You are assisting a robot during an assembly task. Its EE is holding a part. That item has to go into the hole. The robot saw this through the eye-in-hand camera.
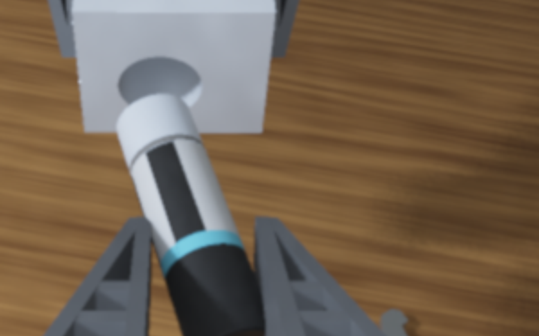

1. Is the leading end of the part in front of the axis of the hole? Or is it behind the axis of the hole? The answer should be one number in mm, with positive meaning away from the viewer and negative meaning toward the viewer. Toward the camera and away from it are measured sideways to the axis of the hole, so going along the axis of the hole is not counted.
-3.6
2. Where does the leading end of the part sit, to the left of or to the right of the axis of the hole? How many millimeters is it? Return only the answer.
left, 1.3 mm
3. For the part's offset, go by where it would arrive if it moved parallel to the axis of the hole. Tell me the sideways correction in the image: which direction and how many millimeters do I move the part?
Right, 1.3 mm
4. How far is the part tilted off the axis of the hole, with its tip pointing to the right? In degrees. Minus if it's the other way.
-16
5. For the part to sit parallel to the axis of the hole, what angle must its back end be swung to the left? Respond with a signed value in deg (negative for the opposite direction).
16
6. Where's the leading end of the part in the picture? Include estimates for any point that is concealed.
(153, 119)
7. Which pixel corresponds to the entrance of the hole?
(160, 86)
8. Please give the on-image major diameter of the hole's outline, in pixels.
84 px
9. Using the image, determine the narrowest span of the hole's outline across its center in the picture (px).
58 px
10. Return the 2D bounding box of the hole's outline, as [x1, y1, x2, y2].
[118, 56, 201, 114]
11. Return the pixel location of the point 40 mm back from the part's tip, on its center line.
(216, 298)
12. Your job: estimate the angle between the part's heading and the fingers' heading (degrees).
33 degrees
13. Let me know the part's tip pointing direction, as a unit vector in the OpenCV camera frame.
[-0.28, -0.71, 0.65]
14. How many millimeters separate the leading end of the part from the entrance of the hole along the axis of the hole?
12.0 mm
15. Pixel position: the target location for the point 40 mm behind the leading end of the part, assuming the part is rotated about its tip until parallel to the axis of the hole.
(149, 307)
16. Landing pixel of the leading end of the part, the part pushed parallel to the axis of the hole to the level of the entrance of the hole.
(154, 74)
